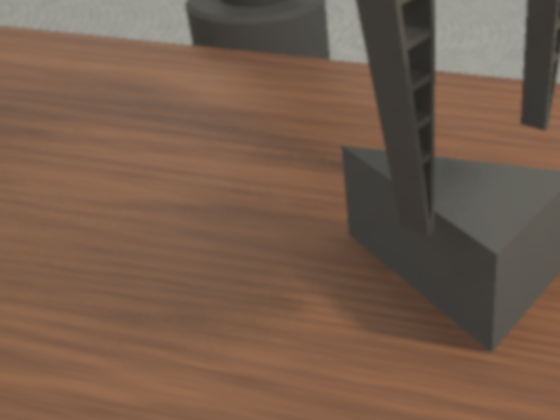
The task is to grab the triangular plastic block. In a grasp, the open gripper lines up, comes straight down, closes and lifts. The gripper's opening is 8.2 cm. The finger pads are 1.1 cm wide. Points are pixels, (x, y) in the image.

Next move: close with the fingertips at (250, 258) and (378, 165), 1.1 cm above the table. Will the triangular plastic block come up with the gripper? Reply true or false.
false
